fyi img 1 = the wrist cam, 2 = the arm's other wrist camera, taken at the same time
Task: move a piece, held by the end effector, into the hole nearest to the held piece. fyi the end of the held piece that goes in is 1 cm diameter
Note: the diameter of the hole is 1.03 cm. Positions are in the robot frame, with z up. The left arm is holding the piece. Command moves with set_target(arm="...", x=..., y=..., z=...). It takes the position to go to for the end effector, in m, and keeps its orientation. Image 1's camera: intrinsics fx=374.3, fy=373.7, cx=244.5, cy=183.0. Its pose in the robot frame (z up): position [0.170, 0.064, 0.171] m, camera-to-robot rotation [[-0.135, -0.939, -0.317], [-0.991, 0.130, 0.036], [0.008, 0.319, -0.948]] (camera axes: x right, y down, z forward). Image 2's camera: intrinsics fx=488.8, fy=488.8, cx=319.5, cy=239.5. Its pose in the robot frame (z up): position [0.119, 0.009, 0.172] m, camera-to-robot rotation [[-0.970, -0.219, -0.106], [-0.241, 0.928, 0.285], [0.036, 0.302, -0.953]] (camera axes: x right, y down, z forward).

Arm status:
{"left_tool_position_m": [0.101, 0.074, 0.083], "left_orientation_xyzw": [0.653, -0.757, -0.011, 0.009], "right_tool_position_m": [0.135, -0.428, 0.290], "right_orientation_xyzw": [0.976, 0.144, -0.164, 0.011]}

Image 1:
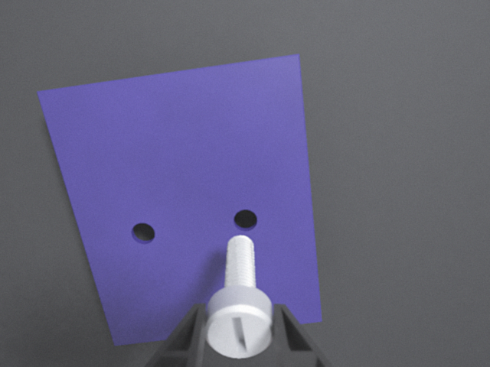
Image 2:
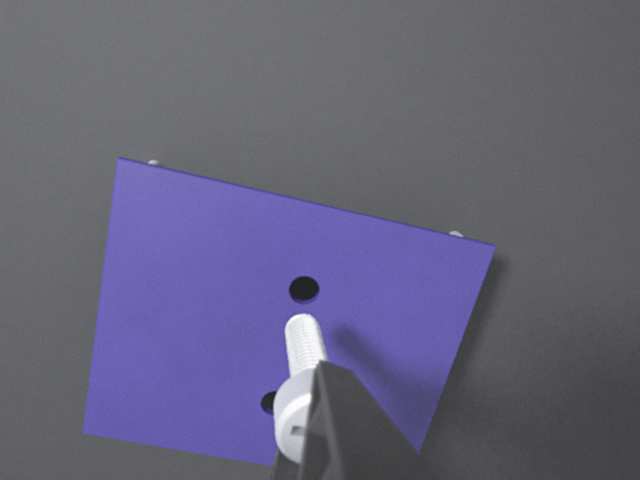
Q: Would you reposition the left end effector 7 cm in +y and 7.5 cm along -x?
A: set_target(arm="left", x=0.026, y=0.144, z=0.083)

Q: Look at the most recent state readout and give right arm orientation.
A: [0.976, 0.144, -0.164, 0.011]
